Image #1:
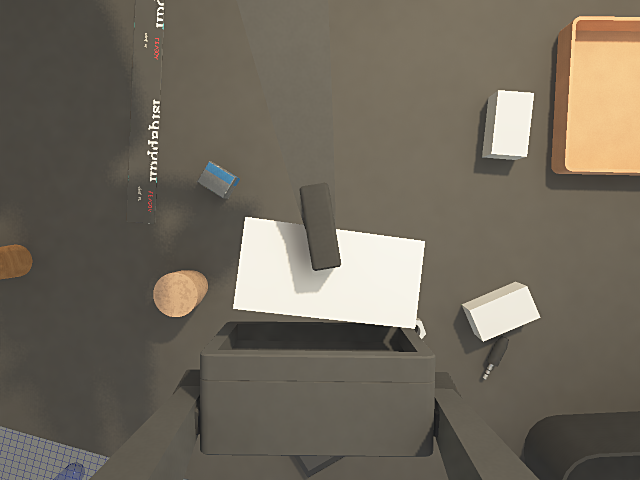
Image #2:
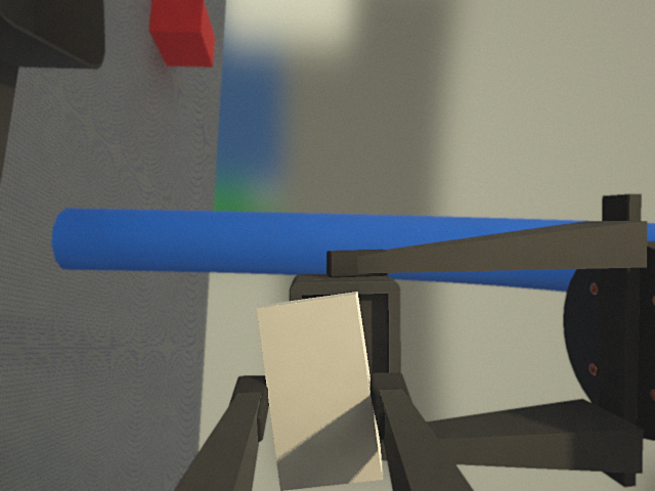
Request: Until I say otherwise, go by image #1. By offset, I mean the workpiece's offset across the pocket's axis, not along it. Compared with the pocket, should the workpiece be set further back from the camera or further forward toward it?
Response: Further forward
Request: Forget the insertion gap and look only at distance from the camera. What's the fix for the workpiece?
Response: Move it toward the camera.
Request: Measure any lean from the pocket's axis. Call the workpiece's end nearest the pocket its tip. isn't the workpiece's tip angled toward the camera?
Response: yes
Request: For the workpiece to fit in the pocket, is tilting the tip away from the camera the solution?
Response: Yes
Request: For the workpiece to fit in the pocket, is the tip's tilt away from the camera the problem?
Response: No
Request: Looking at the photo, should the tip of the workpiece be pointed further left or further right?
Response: It should be pointed further right.
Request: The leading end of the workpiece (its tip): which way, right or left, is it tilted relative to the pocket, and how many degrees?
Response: Left, 6°
